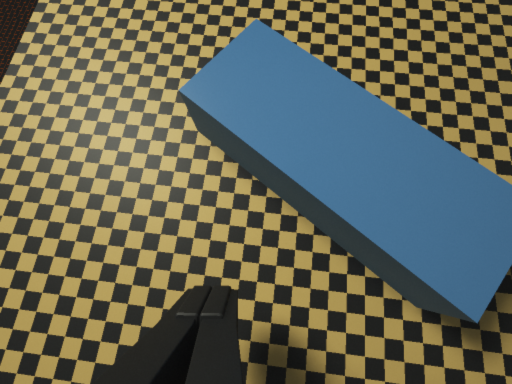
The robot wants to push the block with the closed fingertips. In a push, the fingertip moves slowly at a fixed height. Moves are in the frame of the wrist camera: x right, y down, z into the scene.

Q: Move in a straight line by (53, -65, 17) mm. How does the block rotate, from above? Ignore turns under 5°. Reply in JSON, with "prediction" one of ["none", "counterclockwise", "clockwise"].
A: {"prediction": "none"}
